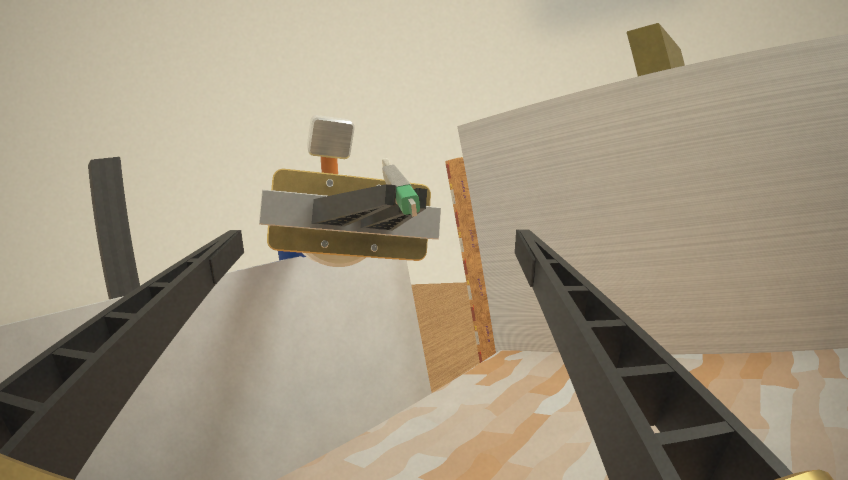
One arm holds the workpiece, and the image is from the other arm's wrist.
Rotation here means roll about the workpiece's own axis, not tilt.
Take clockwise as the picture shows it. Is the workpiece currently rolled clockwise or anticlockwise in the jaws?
anticlockwise
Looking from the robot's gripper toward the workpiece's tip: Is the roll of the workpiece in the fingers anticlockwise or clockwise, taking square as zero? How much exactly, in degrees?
clockwise, 18°
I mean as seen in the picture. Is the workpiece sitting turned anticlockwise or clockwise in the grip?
anticlockwise
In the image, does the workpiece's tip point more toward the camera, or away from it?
toward
